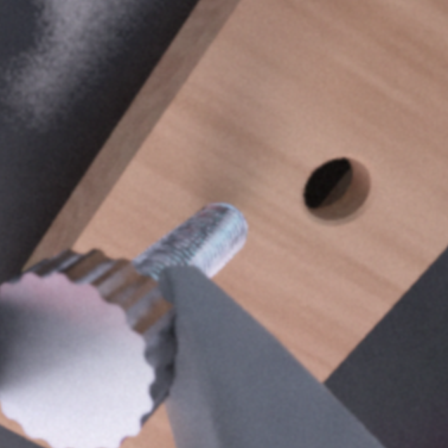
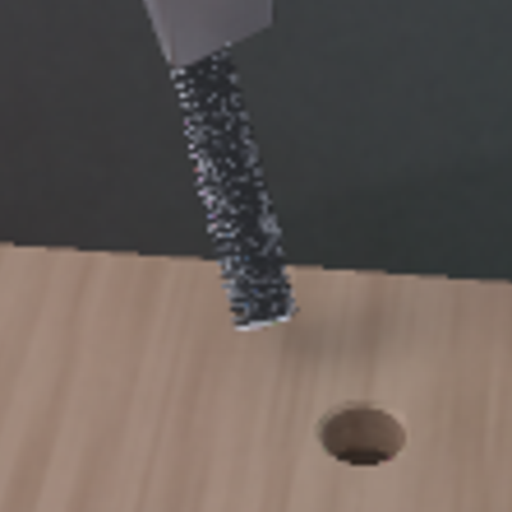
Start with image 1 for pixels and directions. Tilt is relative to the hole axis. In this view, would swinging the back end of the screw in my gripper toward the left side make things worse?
Yes

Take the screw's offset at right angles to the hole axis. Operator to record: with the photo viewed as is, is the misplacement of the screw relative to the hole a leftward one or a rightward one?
Leftward

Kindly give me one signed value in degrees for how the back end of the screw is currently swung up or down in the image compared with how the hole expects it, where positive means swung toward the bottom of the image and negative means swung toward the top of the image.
+2°

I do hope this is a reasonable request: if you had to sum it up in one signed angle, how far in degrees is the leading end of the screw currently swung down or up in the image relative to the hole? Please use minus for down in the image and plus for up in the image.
+2°

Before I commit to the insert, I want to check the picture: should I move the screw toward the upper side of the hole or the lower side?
Move it toward the upper side in the picture.

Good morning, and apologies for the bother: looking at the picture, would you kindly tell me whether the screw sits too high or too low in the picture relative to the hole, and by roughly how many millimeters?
Too low, by 4.7 mm

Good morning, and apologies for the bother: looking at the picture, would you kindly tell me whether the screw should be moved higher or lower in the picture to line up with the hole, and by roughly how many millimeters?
Higher, by 4.7 mm
